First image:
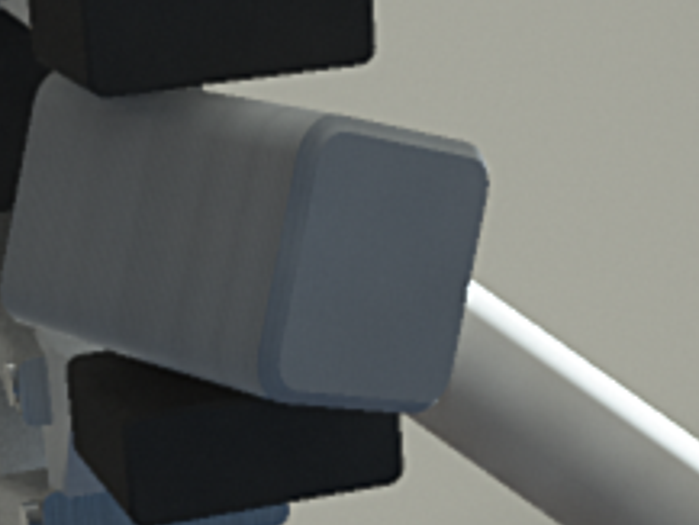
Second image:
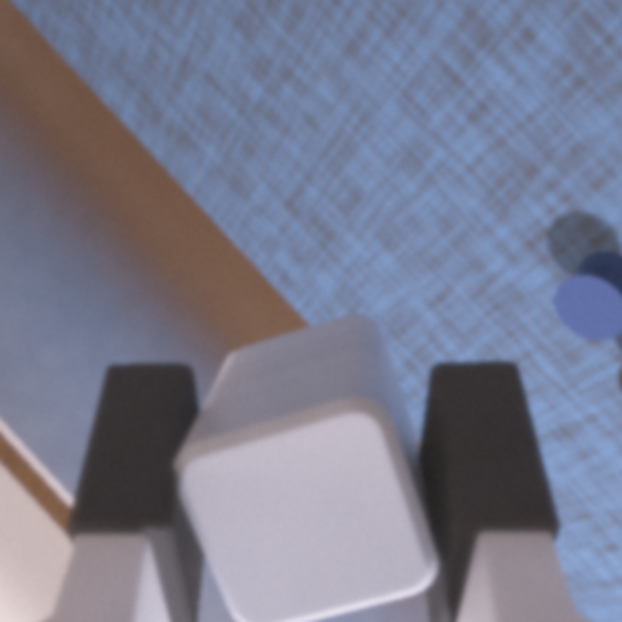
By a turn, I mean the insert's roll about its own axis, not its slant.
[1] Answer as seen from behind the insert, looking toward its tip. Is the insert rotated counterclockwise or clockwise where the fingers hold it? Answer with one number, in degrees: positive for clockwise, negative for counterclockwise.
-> -19
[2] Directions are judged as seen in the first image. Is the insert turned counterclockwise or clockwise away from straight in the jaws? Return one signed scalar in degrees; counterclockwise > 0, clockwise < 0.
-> -19
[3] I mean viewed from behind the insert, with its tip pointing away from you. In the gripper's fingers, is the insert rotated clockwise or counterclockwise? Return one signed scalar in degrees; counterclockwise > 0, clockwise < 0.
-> 19
